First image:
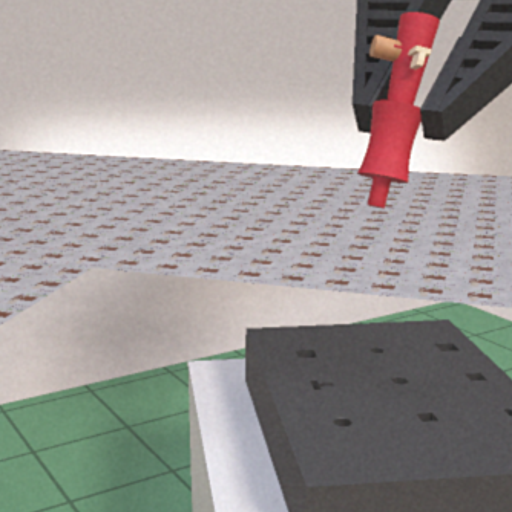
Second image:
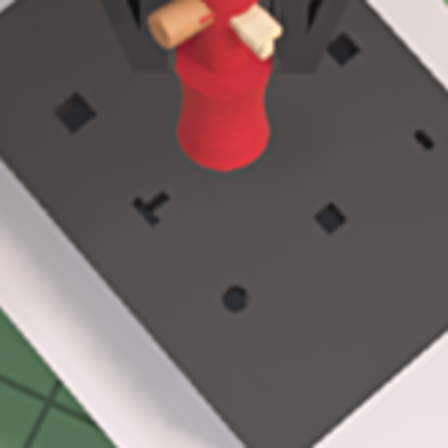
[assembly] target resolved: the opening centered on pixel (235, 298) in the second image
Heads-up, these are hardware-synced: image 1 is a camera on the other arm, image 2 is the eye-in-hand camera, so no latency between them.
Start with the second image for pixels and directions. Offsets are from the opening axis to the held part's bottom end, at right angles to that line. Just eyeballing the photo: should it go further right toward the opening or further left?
It should go further right.

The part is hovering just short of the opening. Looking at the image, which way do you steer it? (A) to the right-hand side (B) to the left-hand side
A

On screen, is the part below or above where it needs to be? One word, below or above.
above

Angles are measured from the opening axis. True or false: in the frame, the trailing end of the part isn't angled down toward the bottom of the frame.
True
